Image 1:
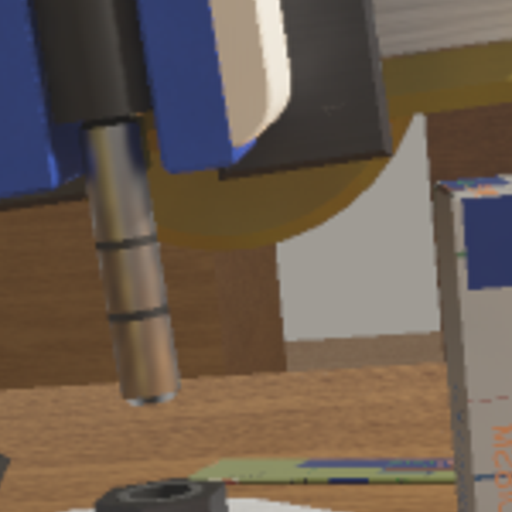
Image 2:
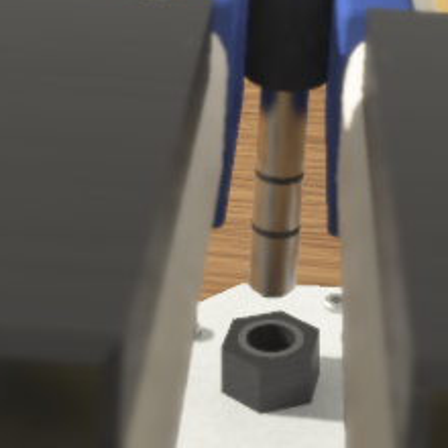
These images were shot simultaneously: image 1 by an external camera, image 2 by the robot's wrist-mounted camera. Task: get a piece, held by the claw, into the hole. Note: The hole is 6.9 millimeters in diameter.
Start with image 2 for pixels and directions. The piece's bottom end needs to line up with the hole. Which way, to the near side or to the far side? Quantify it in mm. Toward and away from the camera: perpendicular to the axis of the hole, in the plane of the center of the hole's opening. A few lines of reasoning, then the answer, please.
Image 2: lower end at (271, 289), hole at (271, 338)
Image 1: lower end at (152, 400), hole at (160, 492)
Let g be the gap along the axis, d the offset away from image 2's camera, and s the offset to the right in image 2
s ≈ 0.1 mm
In image 2 it looks 6.0 mm out along the axis: 0.85 g + 0.53 d = 6.0
In image 1 it looks 9.7 mm out along the axis: 0.98 g - 0.2 d + 0.02 s = 9.7
Solving: g = 9.2 mm, d = -3.4 mm
=> 3.4 mm to the far side
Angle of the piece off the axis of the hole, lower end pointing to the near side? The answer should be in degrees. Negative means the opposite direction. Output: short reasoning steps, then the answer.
If it were straight, the piece would be seen about 60° from end-on
It's seen about 60° from end-on
Its rear end leans 60 - 60 = 0°
=> 0
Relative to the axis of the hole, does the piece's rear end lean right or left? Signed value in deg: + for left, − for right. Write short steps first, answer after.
Lower end at (271, 289)
30 mm back along its center line: (285, 75)
If it were straight, that would be at (272, 75)
The difference has a component of 13.4 px right
At about 7.82 px/mm, that's 13.4 / 7.82 = 1.7 mm
Its rear end leans asin(1.7 / 30) = 3° that way, so its lower end points left
=> -3
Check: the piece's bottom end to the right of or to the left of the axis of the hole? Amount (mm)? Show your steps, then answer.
Lower end at (271, 289), hole at (271, 338)
Gap along the axis ≈ 9.2 mm
Pushed straight in, it lands at (271, 352)
Its miss has a component of 0.5 px right
Scale that way ≈ 7.39 px/mm
Offset = 0.5 / 7.39 = 0.1 mm
=> 0.1 mm right
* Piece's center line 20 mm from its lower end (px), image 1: (121, 212)
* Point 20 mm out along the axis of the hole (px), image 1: (140, 303)
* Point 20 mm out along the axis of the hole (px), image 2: (271, 202)
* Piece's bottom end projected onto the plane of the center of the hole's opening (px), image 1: (161, 485)
